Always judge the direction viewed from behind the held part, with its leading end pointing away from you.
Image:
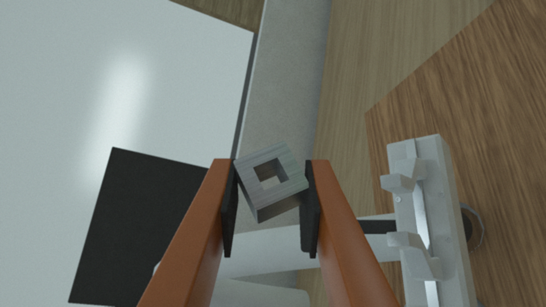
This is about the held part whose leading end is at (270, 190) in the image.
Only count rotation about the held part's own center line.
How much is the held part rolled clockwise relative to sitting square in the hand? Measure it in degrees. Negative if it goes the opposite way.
-26
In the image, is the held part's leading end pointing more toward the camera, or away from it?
away
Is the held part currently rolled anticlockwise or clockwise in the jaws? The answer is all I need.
anticlockwise
